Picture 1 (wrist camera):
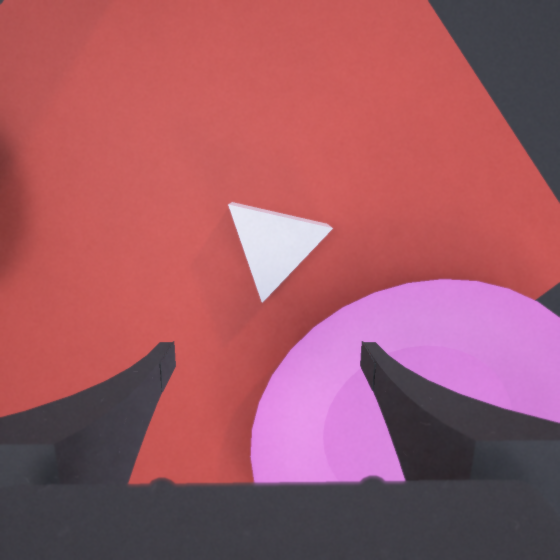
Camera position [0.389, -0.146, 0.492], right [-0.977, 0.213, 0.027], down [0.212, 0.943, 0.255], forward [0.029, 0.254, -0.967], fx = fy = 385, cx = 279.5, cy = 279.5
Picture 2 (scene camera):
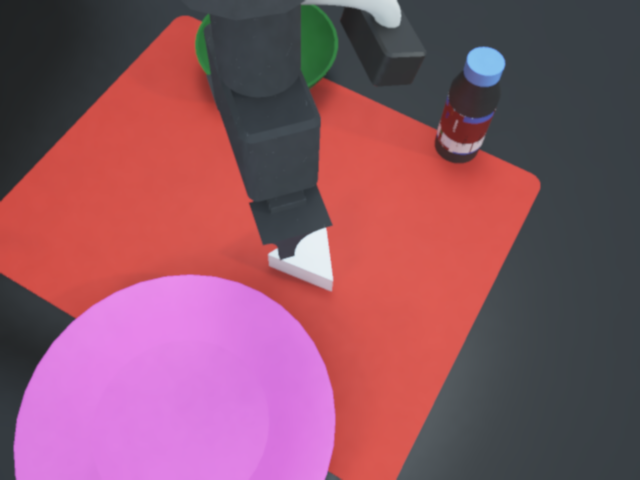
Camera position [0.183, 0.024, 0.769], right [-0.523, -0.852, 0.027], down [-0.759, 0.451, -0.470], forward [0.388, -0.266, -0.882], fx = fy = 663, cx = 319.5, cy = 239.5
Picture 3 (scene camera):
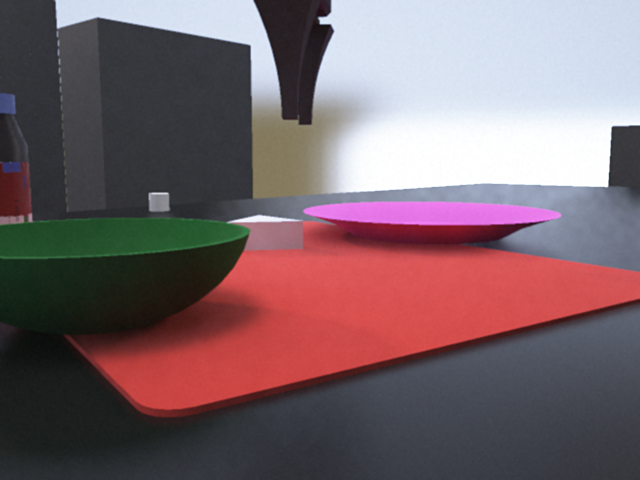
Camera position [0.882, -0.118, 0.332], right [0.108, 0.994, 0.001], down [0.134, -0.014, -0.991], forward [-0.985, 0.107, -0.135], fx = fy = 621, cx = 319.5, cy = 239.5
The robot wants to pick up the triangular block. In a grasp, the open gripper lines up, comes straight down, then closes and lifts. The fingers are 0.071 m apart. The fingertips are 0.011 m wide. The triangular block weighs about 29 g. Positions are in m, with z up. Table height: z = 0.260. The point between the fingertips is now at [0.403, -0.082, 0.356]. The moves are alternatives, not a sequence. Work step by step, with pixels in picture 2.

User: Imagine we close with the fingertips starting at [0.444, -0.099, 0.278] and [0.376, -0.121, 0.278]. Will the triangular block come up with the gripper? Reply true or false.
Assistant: Open fingertips: [267, 213] and [331, 262]
Their height above the table: 0.018 m
Way in: a finger hits the triangular block at [330, 262].
Answer: false

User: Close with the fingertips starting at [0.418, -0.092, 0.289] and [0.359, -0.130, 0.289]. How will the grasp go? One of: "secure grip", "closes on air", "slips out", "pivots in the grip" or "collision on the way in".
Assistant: Open fingertips: [274, 233] and [353, 268]
Their height above the table: 0.029 m
Way in: clear.
Between the pads: nothing. They close 0.007 m short of it.
Answer: closes on air
